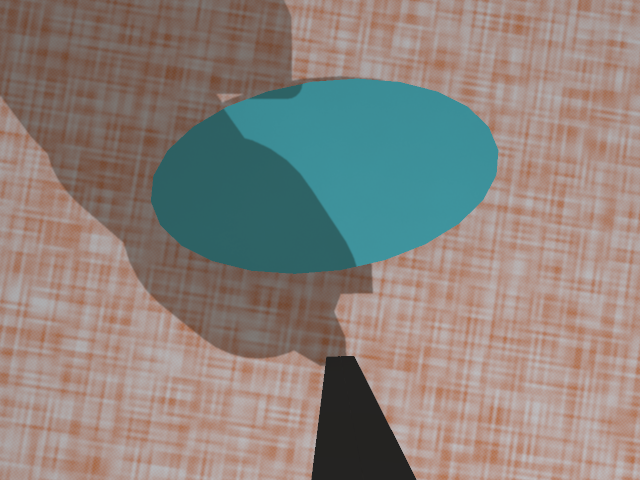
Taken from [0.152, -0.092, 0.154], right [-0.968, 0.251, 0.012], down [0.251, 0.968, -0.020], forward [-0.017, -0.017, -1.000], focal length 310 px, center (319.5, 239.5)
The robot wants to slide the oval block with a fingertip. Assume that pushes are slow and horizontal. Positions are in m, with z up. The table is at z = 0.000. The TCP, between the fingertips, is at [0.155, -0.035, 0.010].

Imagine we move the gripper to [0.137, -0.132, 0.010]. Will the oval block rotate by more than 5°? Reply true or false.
false

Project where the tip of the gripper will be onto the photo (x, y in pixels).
[324, 155]
